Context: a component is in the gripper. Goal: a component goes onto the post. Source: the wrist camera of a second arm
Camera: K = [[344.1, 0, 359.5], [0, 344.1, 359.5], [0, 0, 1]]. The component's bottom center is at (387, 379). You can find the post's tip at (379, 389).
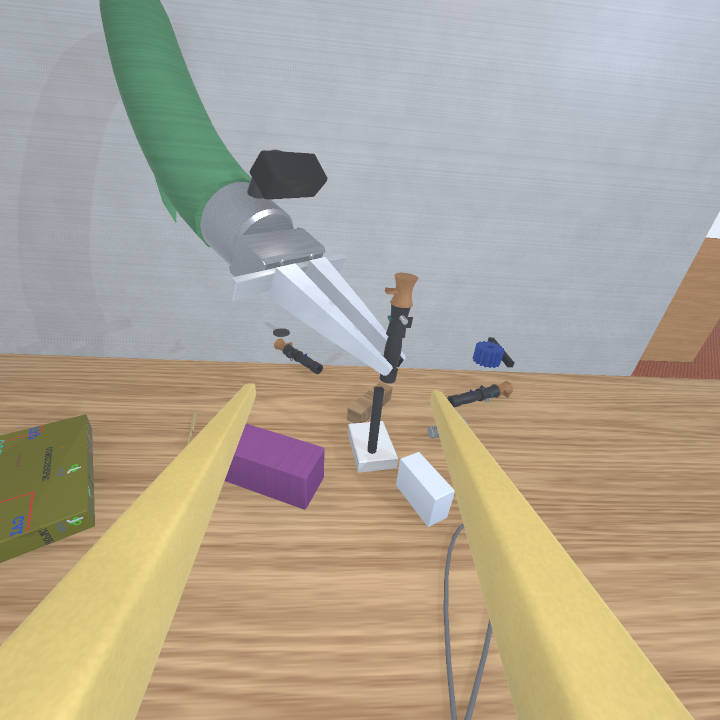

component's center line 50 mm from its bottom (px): (398, 321)
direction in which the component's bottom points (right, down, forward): [-0.11, 0.85, 0.51]
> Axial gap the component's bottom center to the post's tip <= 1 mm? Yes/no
no
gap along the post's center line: 4 mm
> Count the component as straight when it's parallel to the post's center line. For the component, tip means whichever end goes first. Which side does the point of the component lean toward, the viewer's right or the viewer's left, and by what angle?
The viewer's left, 2°
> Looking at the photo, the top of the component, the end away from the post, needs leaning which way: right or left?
left
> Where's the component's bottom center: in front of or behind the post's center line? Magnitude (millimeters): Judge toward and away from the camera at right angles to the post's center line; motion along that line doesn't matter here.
behind, 10 mm
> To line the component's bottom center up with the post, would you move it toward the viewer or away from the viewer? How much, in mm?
toward, 10 mm
